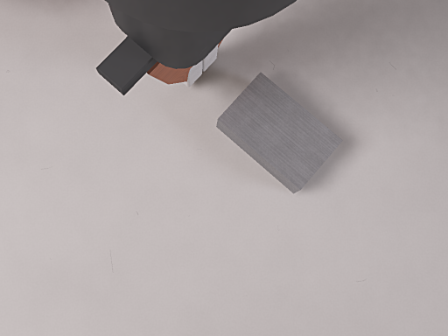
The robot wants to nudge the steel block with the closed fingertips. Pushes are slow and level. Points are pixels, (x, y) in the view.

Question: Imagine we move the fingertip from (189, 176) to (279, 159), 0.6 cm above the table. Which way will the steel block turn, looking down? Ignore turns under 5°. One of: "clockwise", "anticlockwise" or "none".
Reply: anticlockwise
